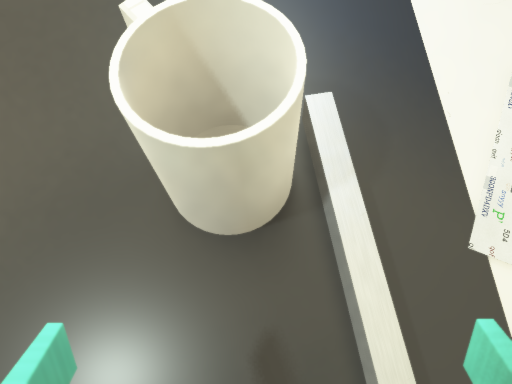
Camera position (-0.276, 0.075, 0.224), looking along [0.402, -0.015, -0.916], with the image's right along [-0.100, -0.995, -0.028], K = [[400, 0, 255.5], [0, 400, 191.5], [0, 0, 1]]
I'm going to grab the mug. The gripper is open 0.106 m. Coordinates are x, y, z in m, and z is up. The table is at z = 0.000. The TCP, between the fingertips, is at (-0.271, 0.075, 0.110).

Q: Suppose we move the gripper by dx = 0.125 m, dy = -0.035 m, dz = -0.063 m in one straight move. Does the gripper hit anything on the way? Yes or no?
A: Yes

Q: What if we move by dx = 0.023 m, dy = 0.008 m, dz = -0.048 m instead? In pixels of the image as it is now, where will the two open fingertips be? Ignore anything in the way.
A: (110, 292) and (376, 289)

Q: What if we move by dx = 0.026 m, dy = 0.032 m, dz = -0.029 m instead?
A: (23, 283) and (318, 280)

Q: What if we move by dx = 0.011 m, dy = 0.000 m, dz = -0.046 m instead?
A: (127, 321) and (404, 318)

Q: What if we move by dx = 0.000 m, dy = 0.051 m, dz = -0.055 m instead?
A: (4, 367) and (274, 365)

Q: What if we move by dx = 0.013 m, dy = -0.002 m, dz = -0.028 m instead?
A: (116, 309) and (424, 306)
